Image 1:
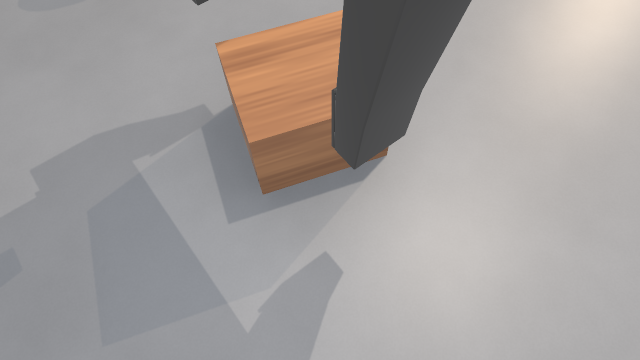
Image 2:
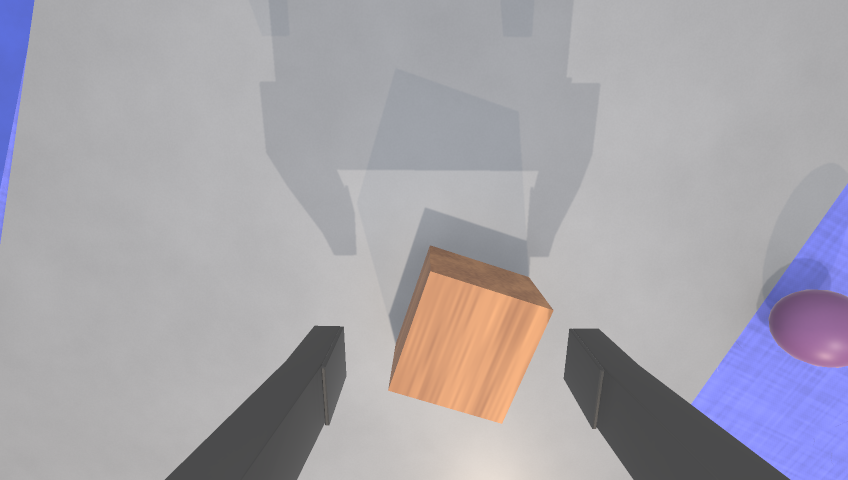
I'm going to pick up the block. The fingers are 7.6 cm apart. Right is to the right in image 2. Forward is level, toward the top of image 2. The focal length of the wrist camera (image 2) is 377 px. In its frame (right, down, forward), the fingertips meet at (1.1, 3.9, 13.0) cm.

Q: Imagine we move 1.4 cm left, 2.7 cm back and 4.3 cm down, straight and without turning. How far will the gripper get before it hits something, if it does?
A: About 2.5 cm

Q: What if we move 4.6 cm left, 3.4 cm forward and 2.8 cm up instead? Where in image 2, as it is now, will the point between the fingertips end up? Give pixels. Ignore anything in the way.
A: (282, 293)

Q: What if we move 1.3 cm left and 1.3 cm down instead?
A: (418, 333)
